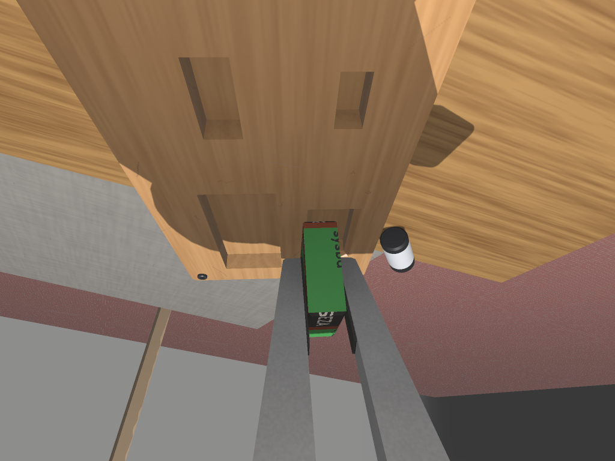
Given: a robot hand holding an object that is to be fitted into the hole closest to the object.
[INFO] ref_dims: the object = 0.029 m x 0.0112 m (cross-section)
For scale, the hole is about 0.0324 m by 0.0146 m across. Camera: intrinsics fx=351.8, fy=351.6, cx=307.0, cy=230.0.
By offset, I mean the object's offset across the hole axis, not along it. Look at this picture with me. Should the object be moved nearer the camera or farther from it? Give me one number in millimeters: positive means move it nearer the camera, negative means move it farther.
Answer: -6 mm

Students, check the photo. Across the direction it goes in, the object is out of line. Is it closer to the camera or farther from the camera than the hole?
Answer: Closer

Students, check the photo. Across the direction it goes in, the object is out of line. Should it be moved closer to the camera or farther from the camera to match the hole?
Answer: Farther

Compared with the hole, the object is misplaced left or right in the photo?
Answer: Left

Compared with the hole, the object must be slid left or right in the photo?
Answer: Right

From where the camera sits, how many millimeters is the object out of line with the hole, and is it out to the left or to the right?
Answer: 5 mm, to the left

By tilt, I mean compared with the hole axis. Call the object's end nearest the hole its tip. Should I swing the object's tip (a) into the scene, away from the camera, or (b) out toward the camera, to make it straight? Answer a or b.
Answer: a
